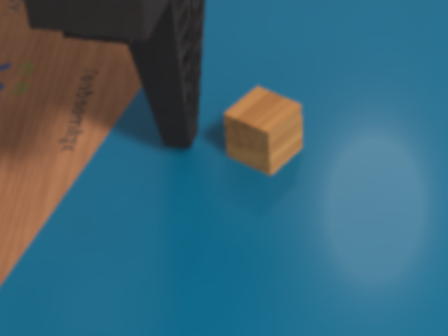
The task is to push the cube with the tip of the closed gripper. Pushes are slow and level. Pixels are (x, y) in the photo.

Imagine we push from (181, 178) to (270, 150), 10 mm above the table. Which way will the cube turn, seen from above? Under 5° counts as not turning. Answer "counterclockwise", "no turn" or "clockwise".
counterclockwise
